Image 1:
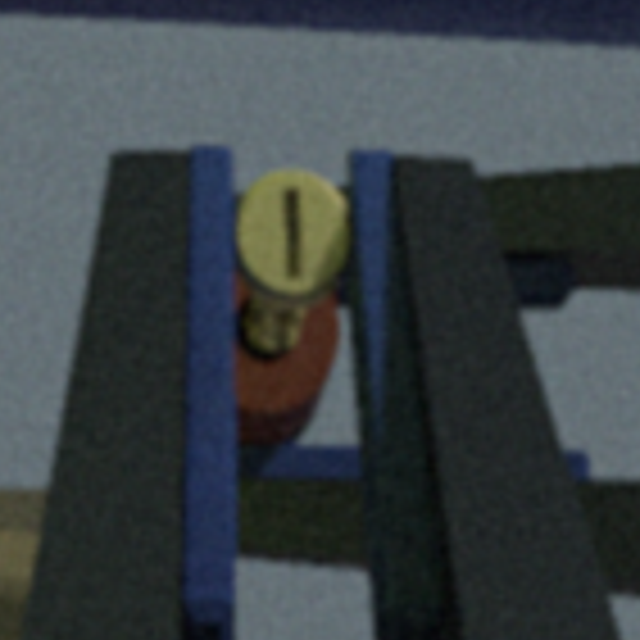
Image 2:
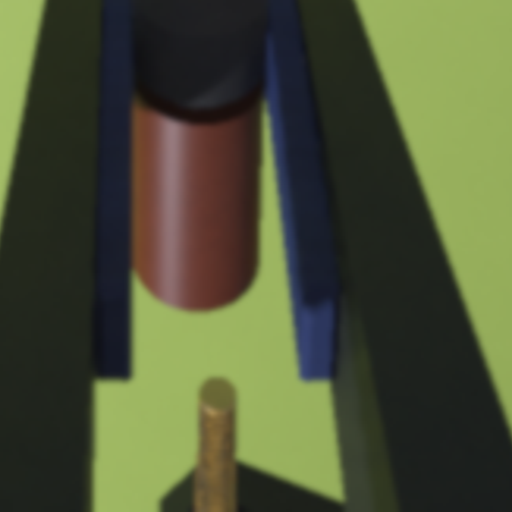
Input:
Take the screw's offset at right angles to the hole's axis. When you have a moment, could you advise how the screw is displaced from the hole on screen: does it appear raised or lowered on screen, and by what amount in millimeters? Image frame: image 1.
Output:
Lowered, 1.8 mm
